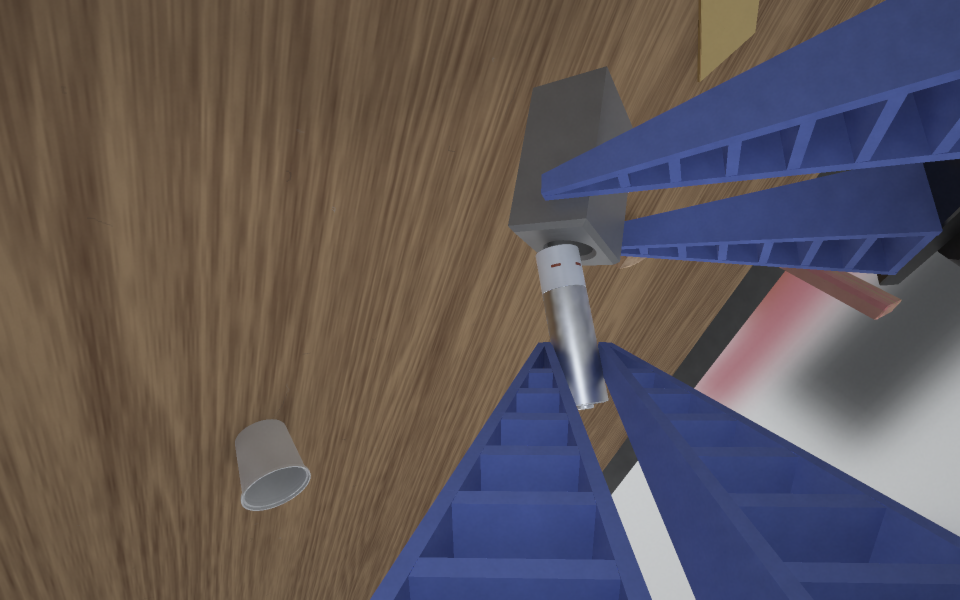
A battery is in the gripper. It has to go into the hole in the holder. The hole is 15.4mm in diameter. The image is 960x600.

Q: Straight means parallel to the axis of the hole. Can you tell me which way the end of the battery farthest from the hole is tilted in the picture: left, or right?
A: Right
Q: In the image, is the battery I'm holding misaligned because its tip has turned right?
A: No
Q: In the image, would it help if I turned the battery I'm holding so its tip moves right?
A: Yes
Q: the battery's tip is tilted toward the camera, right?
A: yes
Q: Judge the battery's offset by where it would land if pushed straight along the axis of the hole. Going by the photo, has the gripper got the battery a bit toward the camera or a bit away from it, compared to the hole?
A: A bit toward the camera, 3 mm.
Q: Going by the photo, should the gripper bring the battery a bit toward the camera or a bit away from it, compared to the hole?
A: A bit away from the camera, 3 mm.
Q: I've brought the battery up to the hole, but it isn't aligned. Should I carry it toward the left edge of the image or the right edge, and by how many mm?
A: The right edge, 4 mm
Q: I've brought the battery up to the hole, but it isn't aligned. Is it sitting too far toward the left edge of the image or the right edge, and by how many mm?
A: The left edge, 4 mm
